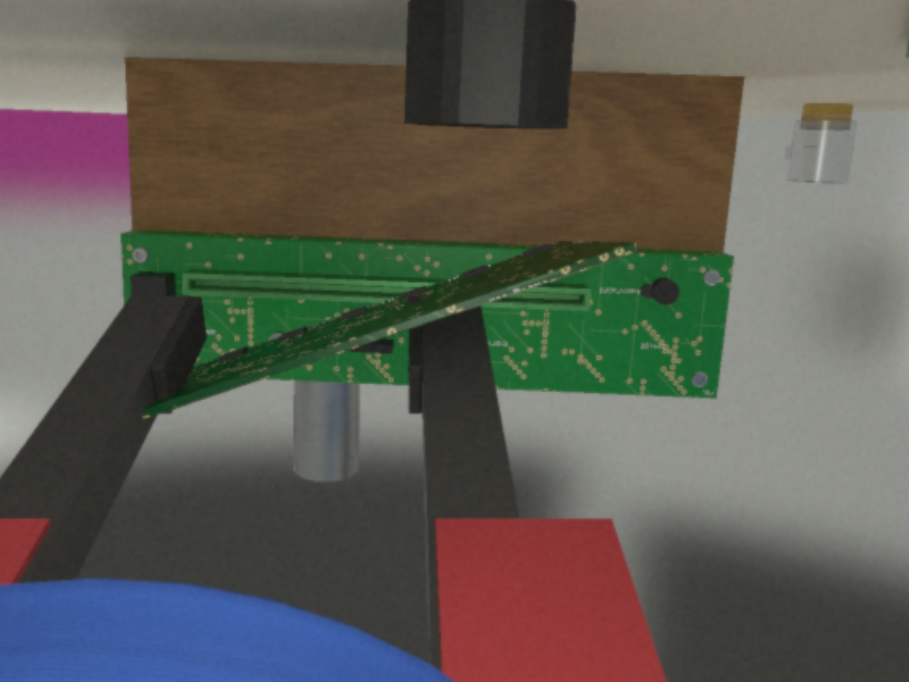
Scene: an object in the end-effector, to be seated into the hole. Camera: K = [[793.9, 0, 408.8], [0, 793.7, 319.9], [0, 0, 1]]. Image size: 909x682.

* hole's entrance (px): (384, 292)
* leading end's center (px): (360, 312)
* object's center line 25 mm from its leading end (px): (353, 324)
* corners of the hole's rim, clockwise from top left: (196, 280), (576, 295), (575, 304), (196, 289)
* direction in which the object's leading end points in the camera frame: [0.00, -0.10, 0.99]
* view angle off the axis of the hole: 11 deg

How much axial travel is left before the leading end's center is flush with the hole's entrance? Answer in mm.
Can't tell exactly when looking along the axis: about 7 to 29 mm. A side view would settle it.
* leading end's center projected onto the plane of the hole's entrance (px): (366, 300)

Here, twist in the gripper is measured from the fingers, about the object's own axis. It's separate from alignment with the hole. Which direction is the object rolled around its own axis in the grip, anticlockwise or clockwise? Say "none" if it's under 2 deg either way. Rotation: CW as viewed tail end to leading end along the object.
anticlockwise

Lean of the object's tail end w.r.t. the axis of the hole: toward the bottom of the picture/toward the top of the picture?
up

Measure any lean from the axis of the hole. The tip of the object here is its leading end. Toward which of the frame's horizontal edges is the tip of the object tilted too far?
Toward the bottom edge

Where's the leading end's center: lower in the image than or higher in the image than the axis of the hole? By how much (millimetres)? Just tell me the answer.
2.1 mm lower

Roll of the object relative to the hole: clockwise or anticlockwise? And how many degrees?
21 deg anticlockwise

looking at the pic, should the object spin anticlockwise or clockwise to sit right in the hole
clockwise

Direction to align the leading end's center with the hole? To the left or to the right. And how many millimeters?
4.8 mm right

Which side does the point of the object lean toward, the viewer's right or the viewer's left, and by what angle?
The viewer's left, 2°
